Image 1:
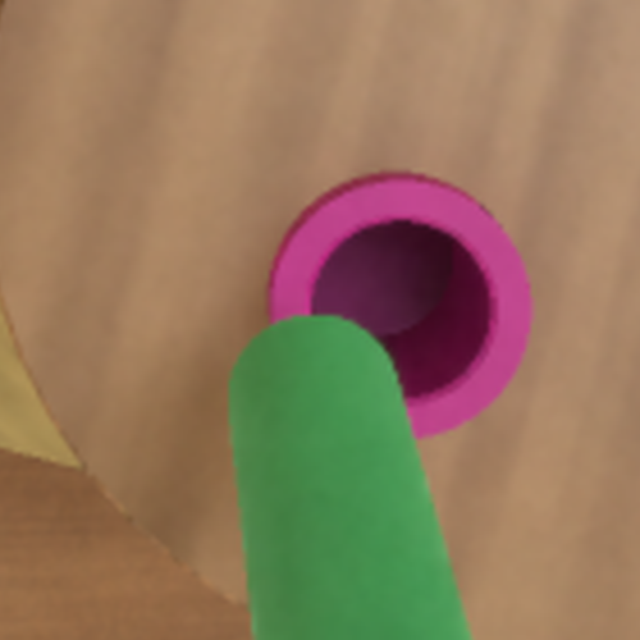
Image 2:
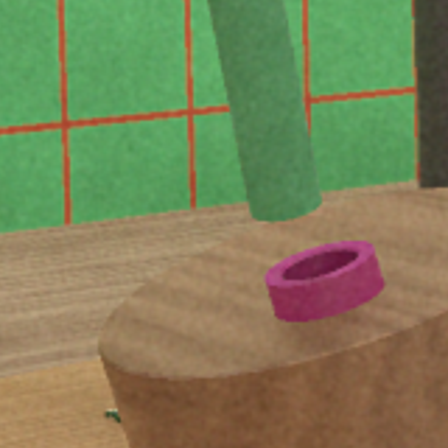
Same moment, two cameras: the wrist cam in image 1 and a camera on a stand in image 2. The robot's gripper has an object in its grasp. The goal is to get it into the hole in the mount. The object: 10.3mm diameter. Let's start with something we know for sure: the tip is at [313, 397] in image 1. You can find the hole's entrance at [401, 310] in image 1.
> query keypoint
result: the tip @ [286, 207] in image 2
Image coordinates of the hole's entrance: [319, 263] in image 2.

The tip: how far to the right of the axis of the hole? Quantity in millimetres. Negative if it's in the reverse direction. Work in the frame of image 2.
-2.2

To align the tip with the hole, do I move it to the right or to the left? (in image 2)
Right

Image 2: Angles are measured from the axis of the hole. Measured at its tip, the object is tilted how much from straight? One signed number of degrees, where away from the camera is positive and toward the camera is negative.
+5°

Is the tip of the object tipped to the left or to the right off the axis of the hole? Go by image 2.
Left

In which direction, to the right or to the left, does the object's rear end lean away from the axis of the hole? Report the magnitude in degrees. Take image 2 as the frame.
5° right

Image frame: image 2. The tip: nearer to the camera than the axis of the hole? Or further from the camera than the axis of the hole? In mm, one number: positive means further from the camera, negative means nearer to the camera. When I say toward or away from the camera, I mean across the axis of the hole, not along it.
-6.7

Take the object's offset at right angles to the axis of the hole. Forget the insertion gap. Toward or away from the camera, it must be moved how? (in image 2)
Away from the camera
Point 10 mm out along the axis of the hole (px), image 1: [413, 333]
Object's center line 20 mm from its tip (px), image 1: [333, 502]
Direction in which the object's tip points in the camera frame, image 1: [0.00, -0.20, 0.98]
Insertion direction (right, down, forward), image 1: [0.01, -0.07, 1.00]
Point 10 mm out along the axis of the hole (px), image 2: [300, 198]
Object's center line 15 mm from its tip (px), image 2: [266, 107]
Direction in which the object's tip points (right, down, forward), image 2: [0.18, 0.94, 0.29]
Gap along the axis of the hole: 11.3 mm
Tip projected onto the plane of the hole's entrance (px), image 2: [308, 281]
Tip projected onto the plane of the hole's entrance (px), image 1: [305, 367]

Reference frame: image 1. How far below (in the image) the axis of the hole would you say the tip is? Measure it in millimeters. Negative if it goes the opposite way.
3.7

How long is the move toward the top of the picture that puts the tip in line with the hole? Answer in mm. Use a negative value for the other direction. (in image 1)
3.7

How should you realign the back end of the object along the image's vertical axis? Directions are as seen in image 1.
Tilt it up

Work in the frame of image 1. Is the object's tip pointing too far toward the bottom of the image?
No
